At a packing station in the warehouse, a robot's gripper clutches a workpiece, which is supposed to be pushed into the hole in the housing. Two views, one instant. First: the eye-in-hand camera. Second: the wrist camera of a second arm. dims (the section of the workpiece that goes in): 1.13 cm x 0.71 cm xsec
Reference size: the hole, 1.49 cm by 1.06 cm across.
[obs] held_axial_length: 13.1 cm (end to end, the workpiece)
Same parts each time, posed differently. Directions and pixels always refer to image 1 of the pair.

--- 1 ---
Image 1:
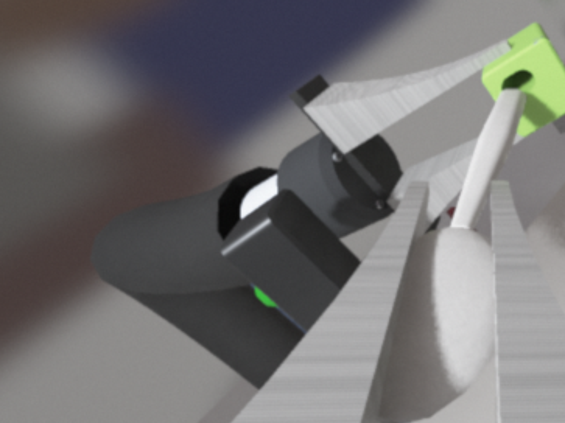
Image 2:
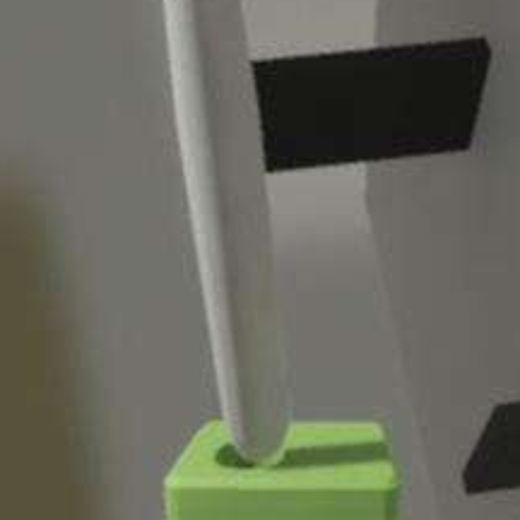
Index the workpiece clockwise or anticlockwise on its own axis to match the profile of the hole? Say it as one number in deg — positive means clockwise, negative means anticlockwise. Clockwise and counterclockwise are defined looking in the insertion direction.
-31

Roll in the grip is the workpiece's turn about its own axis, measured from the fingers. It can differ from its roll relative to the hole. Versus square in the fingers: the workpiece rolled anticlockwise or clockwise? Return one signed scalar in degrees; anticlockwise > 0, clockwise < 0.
+2

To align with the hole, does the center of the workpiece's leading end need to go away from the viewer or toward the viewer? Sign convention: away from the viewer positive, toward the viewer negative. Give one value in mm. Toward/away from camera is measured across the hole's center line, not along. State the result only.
-3.7

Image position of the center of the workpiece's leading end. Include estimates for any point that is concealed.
[514, 94]

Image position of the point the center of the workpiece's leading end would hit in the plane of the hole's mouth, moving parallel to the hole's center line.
[514, 93]

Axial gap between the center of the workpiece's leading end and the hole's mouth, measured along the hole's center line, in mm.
1.5 mm

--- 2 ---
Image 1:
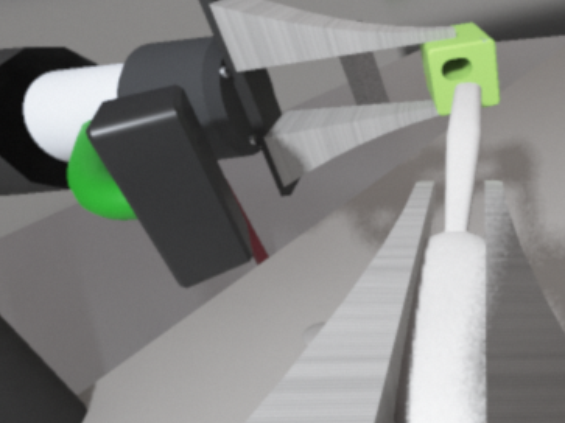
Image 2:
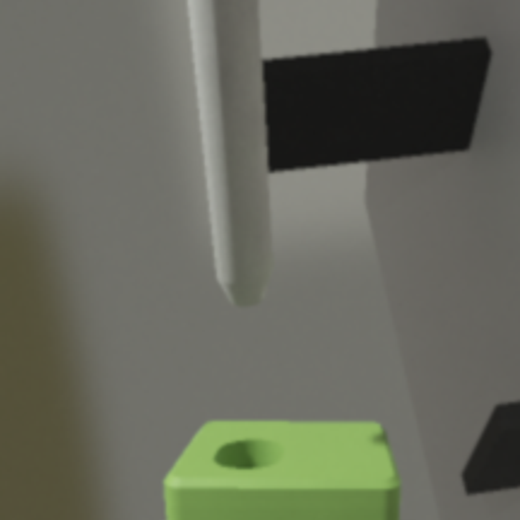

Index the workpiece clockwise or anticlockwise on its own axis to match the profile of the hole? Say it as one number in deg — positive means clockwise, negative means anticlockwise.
-6

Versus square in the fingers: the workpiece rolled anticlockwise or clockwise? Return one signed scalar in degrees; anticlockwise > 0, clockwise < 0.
0

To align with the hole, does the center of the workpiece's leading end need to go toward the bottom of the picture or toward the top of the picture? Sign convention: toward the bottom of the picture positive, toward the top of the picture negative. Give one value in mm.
-0.5

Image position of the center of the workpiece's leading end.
[468, 87]

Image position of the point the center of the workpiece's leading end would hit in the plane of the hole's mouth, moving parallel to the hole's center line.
[457, 70]

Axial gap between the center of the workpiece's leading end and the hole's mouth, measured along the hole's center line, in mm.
23.8 mm

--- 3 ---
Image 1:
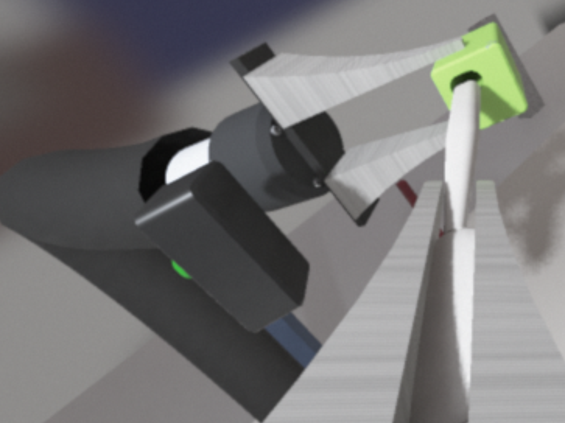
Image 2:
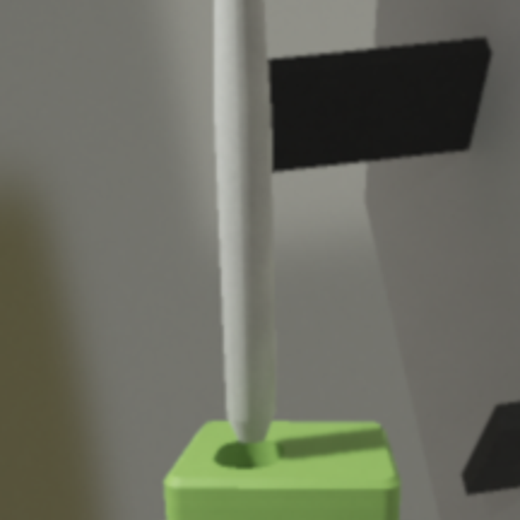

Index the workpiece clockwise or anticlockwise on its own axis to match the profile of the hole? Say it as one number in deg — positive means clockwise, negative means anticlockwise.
0

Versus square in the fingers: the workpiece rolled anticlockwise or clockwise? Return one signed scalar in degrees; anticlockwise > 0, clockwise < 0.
+25

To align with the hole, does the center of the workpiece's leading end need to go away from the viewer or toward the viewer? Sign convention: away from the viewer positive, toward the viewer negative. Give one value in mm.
-0.4

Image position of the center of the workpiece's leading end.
[467, 87]

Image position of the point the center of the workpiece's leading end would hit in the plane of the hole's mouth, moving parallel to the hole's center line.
[467, 85]

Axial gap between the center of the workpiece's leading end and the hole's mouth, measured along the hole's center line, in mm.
2.7 mm
